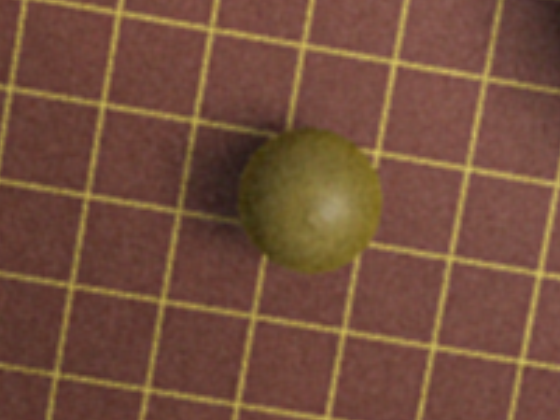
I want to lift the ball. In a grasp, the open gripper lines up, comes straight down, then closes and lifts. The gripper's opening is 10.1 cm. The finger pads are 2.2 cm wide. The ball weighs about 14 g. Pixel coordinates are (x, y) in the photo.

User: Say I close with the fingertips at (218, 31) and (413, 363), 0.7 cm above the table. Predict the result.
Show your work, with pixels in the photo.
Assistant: Way in: clear.
The fingers overlap it by 2.9 cm from their tips.
Width at the pads: 3.5 cm
Once gripped, the pads press on it head-on.
Weight: about 14 g
Center of mass: (309, 199), 0.1 cm horizontally from the middle of where it's gripped
The pads can hold that.
Answer: It's held firmly, and lifts cleanly.
